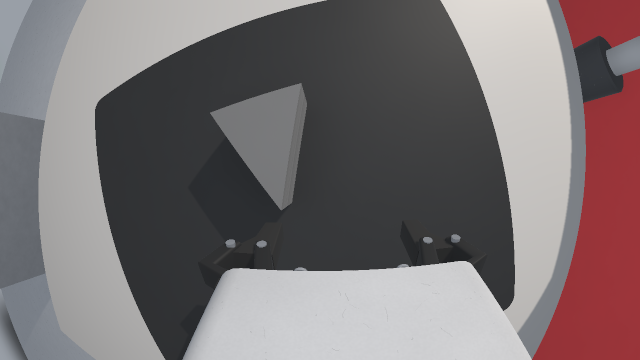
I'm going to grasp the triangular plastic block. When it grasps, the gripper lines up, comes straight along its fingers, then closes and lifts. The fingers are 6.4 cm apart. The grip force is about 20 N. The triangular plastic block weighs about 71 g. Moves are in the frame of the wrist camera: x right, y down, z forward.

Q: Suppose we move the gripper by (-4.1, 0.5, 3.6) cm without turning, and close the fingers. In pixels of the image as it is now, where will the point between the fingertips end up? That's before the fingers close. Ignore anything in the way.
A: (278, 227)

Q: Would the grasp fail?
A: Yes.

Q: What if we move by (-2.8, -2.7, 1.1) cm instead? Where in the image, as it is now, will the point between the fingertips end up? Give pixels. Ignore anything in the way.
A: (292, 180)

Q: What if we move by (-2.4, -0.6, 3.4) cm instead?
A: (302, 211)

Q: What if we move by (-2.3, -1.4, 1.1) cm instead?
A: (301, 203)

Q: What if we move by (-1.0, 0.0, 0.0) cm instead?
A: (323, 231)

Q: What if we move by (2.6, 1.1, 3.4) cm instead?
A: (376, 235)

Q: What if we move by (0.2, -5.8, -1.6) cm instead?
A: (349, 115)

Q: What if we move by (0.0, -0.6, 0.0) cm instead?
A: (343, 220)
